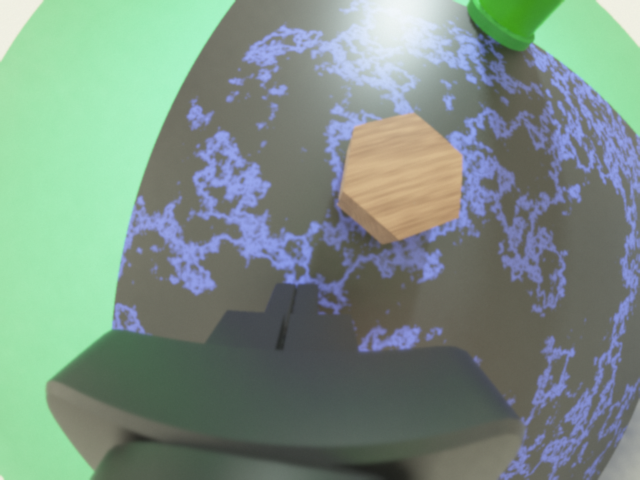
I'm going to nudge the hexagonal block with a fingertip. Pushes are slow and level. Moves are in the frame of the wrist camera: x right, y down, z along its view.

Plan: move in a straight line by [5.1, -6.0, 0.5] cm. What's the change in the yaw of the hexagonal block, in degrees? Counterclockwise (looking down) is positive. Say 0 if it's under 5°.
0

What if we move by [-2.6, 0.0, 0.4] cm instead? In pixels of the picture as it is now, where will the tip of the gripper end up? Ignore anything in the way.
[252, 299]

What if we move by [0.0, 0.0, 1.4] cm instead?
[299, 296]

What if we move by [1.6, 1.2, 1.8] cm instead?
[327, 315]

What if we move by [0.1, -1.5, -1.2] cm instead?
[297, 276]

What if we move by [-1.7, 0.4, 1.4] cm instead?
[270, 302]

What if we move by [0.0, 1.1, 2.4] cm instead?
[300, 309]
